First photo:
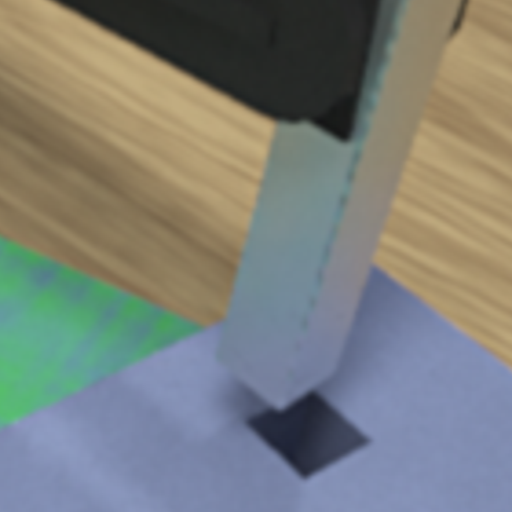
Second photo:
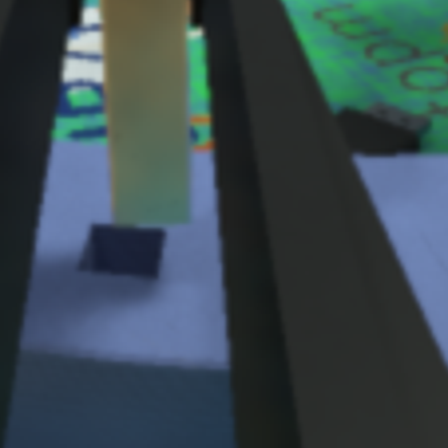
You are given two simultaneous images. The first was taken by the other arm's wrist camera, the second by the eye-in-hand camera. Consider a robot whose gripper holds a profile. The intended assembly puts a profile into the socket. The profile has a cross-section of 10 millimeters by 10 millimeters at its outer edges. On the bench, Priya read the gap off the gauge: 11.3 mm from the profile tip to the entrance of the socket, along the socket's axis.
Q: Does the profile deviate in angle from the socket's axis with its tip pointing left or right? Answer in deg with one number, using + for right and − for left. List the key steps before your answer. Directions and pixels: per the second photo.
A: Tip at [152, 203]
20 mm back along its center line: [147, 70]
If it were straight, that would be at [152, 75]
The difference has a component of 4.7 px left
At about 8.4 px/mm, that's 4.7 / 8.4 = 0.6 mm
Its tail end leans asin(0.6 / 20) = 2° that way, so its tip points right
Answer: 2

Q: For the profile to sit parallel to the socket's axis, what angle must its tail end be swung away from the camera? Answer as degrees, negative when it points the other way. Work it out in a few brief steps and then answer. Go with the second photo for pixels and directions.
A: Tip at [152, 203]
20 mm back along its center line: [147, 70]
If it were straight, that would be at [152, 75]
The difference has a component of 5.5 px away from the camera
At about 4.16 px/mm, that's 5.5 / 4.16 = 1.3 mm
Its tail end leans asin(1.3 / 20) = 4° that way, so its tip points towards the camera
Answer: -4

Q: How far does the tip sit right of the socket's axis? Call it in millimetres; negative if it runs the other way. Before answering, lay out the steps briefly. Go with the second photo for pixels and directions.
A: Tip at [152, 203], socket at [123, 249]
Gap along the axis ≈ 11.3 mm
Pushed straight in, it lands at [152, 266]
Its miss has a component of 29.5 px right
Scale that way ≈ 7.48 px/mm
Offset = 29.5 / 7.48 = 3.9 mm
Answer: 3.9

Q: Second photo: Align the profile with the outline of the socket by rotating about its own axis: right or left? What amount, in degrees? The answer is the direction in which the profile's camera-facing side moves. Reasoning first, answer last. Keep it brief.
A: Across its tip, its midline runs from [113, 204] to [192, 202]
Matched to the socket, that would run from [113, 201] to [191, 205]
So it's rolled about 7° right
Answer: 7° left

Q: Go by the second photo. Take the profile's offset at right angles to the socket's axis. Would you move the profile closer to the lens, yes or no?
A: No

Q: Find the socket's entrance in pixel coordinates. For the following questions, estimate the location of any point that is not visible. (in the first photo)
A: [307, 431]

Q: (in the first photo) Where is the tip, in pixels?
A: [275, 364]

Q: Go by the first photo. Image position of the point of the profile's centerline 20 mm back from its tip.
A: [314, 231]

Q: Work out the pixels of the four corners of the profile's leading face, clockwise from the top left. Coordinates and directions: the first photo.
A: [213, 357], [271, 320], [337, 370], [279, 411]

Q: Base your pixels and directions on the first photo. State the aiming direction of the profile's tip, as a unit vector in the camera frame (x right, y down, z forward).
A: [-0.07, 0.72, 0.69]

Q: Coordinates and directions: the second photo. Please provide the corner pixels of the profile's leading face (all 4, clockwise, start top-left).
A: [114, 183], [191, 182], [193, 224], [111, 226]

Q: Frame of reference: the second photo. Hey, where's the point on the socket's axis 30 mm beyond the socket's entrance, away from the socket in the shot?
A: [119, 70]

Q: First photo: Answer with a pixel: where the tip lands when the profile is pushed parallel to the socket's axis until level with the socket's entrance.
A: [262, 431]

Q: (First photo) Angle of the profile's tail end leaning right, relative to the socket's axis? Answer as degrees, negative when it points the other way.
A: 4

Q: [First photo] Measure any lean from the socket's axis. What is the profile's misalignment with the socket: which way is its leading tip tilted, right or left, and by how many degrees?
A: Left, 4 degrees
